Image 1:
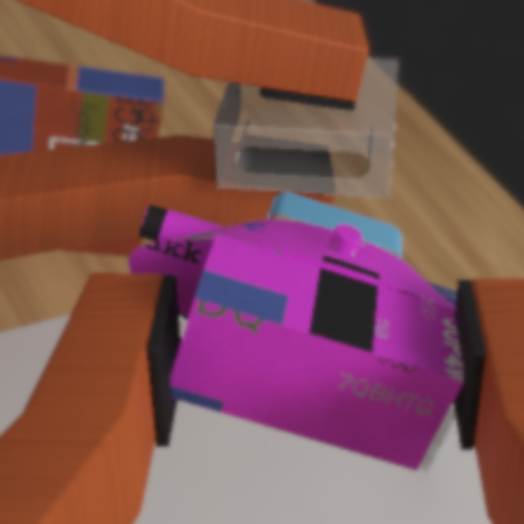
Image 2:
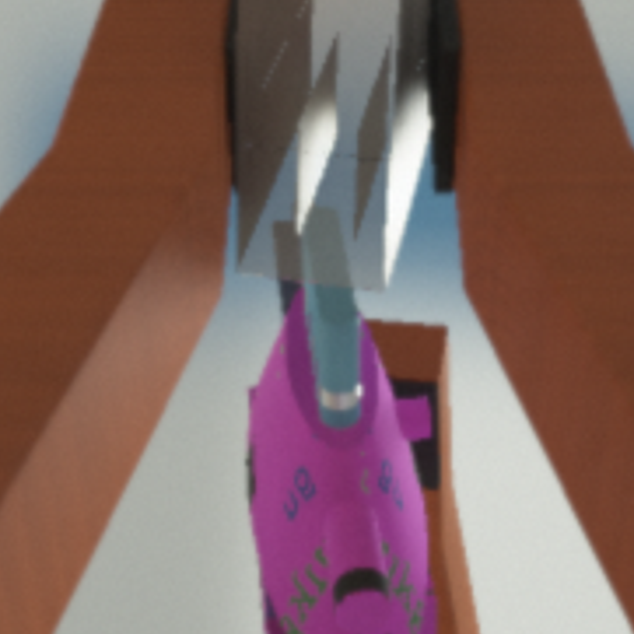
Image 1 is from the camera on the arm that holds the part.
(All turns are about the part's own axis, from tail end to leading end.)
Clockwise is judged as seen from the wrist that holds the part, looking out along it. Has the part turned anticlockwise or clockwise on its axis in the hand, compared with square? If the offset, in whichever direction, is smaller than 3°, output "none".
clockwise
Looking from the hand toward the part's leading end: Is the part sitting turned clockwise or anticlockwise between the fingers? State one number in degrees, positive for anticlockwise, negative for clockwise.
-17
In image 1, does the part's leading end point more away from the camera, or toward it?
away
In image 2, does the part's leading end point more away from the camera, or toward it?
toward
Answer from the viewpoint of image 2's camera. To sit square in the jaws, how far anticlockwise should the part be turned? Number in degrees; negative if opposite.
-17
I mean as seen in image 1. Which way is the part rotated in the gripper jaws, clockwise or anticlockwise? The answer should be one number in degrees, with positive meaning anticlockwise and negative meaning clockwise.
-17
